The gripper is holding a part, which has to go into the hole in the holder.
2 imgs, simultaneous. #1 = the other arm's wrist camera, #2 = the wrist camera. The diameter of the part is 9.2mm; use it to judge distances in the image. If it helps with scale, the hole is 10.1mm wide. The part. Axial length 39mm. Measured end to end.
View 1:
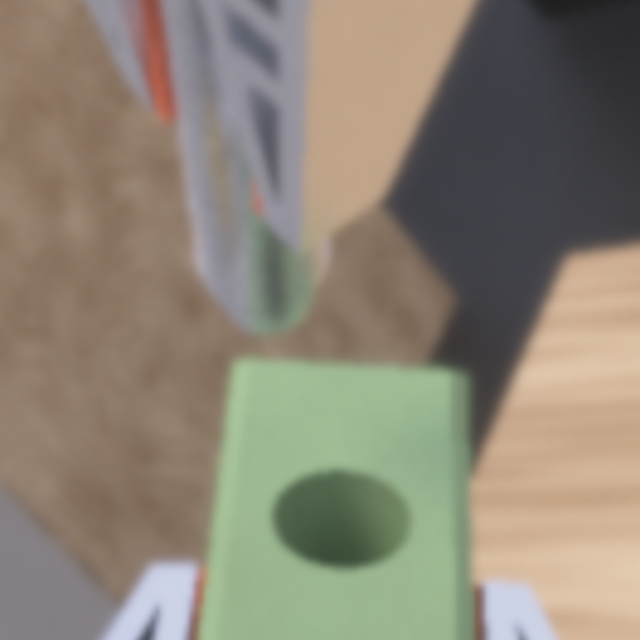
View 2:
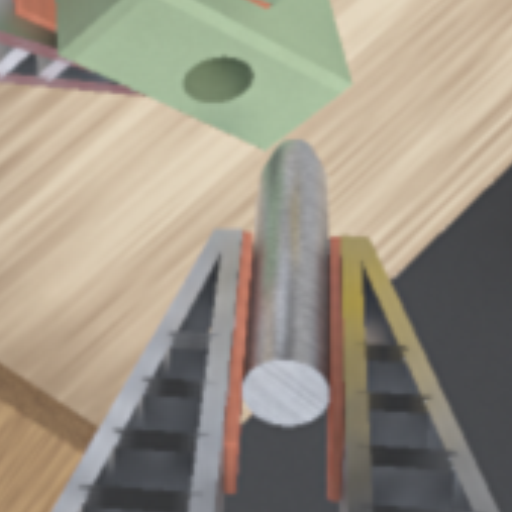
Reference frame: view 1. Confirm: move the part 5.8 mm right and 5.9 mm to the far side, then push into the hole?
Not yet. That move goes the wrong way. Swing the part's back end 3.8 deg right and 19.8 deg to the far side, pivoting on its tip. Move the part 5.8 mm right and 5.9 mm to the near side. Then guide it straight in.
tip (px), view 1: (268, 300)
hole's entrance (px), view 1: (341, 517)
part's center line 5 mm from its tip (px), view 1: (264, 259)
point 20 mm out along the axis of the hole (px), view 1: (352, 286)
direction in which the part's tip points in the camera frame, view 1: [0.04, 0.71, 0.70]
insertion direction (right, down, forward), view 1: [-0.03, 0.91, 0.42]
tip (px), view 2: (294, 156)
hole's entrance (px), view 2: (218, 80)
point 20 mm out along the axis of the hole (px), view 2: (239, 203)
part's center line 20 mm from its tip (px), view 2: (290, 265)
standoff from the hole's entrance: 14.2 mm
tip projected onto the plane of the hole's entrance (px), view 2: (276, 71)
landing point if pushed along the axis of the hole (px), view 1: (264, 459)

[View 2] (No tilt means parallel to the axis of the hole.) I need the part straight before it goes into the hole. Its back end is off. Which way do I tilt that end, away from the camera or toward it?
Away from the camera.

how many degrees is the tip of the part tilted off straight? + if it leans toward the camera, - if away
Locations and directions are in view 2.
-17.7°
